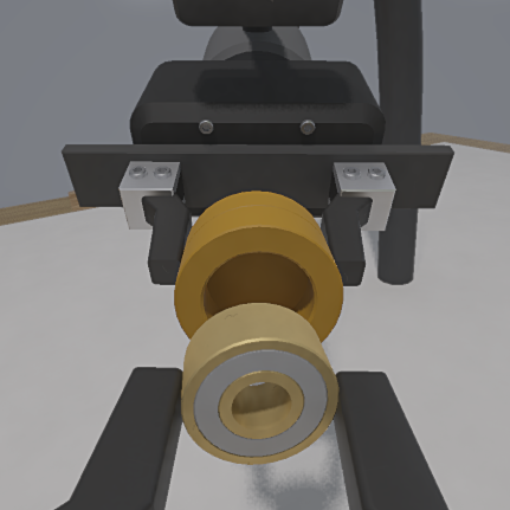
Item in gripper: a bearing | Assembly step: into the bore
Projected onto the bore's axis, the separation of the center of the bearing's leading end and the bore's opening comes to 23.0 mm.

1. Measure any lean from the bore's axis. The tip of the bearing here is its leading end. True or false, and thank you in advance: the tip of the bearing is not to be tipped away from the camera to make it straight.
True

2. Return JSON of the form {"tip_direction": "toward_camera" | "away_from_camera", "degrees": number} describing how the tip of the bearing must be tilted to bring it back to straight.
{"tip_direction": "toward_camera", "degrees": 3.7}

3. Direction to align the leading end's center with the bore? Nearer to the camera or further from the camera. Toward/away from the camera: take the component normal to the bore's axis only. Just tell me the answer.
Further

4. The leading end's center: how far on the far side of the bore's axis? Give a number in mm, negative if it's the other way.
-2.1

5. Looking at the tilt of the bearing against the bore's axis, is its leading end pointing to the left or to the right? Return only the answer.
Left

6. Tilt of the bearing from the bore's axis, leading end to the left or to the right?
Left
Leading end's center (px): [253, 364]
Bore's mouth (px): [259, 303]
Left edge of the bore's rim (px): [203, 306]
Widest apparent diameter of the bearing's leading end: 139 px
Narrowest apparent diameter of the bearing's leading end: 114 px
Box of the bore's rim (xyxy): [203, 254, 314, 347]
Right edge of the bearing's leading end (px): [322, 356]
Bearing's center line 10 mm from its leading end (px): [261, 402]
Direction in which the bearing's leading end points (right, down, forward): [-0.11, -0.36, 0.93]
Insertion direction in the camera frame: [-0.02, -0.42, 0.91]
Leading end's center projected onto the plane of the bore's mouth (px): [250, 296]
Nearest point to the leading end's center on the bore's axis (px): [264, 372]
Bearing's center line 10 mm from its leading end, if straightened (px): [255, 406]
